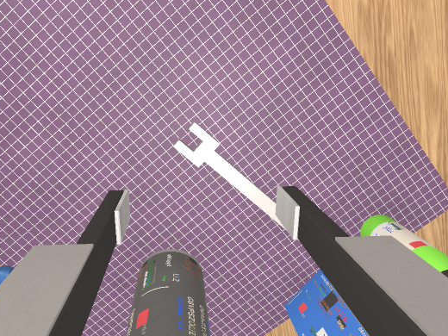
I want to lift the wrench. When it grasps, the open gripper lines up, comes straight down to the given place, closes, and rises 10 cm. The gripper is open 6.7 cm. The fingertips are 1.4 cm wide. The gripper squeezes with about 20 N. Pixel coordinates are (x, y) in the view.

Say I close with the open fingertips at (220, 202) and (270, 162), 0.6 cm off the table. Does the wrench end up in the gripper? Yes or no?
Yes
